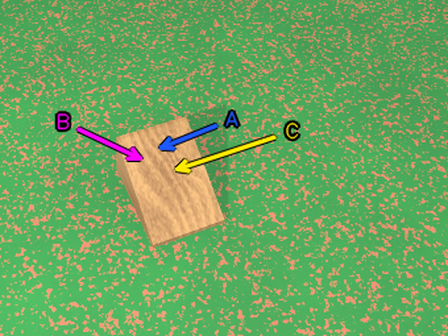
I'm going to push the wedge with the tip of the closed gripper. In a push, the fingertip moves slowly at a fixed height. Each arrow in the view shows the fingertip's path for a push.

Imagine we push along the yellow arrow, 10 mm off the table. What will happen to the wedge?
It slides along with almost no turn.
